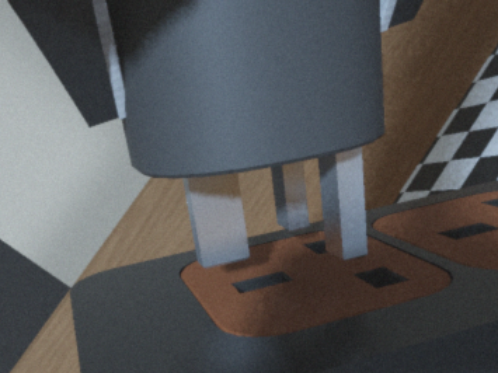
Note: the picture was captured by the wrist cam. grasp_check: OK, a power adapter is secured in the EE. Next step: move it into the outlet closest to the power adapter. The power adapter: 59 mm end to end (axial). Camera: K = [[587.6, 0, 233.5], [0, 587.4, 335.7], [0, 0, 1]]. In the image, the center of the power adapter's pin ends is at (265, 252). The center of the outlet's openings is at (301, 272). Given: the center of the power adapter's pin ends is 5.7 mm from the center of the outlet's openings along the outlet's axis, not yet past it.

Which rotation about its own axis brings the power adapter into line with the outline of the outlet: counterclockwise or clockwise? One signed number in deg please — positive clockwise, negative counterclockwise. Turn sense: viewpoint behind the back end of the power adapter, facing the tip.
0
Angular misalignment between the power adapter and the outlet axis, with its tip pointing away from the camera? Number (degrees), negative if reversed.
0
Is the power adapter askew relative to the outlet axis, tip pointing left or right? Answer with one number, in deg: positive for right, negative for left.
0
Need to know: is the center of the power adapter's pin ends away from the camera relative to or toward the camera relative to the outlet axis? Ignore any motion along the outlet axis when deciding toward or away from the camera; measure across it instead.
Toward
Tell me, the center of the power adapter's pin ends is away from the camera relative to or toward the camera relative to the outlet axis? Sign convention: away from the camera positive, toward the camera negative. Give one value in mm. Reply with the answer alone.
-3.8
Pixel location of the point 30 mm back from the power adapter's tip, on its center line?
(240, 58)
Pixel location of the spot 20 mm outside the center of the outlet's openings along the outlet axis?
(289, 157)
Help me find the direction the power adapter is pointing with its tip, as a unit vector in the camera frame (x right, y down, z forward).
[0.15, 0.90, 0.41]
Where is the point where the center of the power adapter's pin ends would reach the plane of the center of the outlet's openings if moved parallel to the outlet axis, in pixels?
(270, 283)
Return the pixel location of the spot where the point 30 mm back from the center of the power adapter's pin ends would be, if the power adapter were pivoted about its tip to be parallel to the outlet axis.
(240, 58)
